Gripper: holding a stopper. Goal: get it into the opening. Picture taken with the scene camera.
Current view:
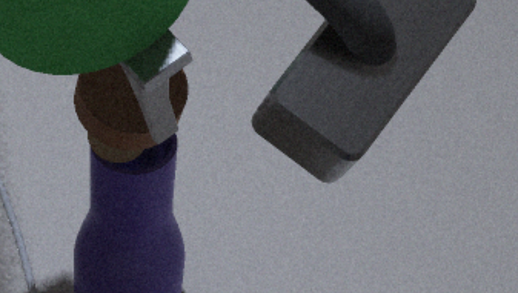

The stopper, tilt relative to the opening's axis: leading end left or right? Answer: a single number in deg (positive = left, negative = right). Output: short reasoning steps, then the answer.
Leading end at (116, 136)
30 mm back along its center line: (128, 99)
If it were straight, that would be at (118, 85)
The difference has a component of 11.1 px right
At about 2.49 px/mm, that's 11.1 / 2.49 = 4.5 mm
Its upper end leans asin(4.5 / 30) = 9° that way, so its leading end points left
So: 9
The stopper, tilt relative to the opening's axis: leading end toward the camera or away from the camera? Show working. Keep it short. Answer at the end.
Leading end at (116, 136)
30 mm back along its center line: (128, 99)
If it were straight, that would be at (118, 85)
The difference has a component of 11.8 px toward the camera
At about 1.78 px/mm, that's 11.8 / 1.78 = 6.6 mm
Its upper end leans asin(6.6 / 30) = 13° that way, so its leading end points away from the camera
So: Away
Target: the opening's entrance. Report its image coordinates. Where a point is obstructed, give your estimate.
(133, 141)
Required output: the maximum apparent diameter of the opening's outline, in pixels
76 px
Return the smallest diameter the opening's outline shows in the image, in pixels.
56 px
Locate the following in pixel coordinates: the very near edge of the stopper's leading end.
(115, 162)
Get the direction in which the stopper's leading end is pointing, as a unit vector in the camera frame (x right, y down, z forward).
[-0.08, 0.35, 0.93]
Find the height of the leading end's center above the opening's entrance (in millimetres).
3.5 mm
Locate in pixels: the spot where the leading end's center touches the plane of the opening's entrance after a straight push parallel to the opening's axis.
(116, 142)
